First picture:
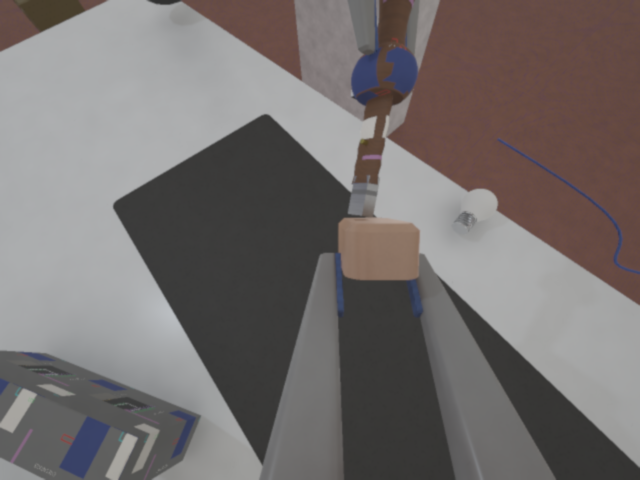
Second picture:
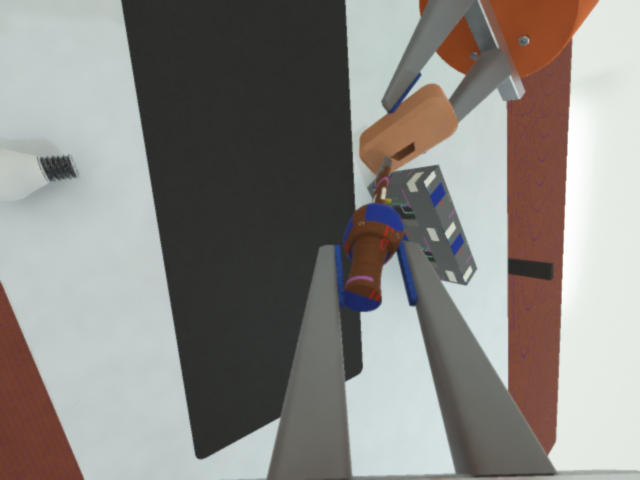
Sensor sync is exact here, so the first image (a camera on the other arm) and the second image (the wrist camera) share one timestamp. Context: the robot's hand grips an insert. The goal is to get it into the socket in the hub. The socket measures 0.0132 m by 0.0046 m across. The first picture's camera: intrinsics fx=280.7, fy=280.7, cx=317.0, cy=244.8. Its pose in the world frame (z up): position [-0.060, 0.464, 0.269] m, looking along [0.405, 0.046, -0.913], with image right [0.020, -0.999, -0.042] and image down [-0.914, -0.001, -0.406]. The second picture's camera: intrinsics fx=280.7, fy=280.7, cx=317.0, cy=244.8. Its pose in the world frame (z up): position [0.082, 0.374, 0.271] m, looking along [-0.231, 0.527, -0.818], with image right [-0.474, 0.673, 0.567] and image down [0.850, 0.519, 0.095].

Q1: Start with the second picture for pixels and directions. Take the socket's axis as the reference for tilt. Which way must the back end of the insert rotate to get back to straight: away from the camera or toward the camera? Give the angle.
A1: Away from the camera, 7.5°

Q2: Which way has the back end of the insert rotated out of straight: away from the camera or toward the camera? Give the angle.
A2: Toward the camera, 7.5°

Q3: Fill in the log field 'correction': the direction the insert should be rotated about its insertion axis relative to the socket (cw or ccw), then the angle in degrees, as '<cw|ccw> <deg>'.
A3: cw 34.9

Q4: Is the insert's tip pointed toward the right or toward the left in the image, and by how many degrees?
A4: Toward the right, 6.7°

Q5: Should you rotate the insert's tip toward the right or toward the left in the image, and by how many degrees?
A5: Toward the left, 6.7°

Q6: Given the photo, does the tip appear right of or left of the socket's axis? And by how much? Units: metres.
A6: Left, 0.0098 m

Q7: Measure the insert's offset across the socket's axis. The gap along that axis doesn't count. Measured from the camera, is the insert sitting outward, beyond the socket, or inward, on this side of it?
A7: Outward
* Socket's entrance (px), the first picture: (360, 219)
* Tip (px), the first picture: (358, 215)
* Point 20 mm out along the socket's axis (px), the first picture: (361, 163)
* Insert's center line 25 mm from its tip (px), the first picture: (369, 153)
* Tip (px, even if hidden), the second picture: (384, 165)
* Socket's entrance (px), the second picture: (404, 153)
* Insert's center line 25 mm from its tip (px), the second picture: (379, 193)
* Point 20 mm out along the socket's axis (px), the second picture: (407, 178)
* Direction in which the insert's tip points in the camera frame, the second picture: [0.25, -0.69, 0.68]
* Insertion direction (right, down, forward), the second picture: [0.10, -0.77, 0.63]
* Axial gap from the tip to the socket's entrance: 0.0012 m
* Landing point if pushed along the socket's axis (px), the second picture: (384, 164)
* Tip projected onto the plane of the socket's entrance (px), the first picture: (358, 218)

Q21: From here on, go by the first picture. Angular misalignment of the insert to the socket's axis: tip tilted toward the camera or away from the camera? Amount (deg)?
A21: Toward, 3.9 degrees

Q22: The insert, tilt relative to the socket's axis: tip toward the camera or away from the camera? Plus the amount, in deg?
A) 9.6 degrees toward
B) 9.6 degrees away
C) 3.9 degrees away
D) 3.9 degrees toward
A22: D
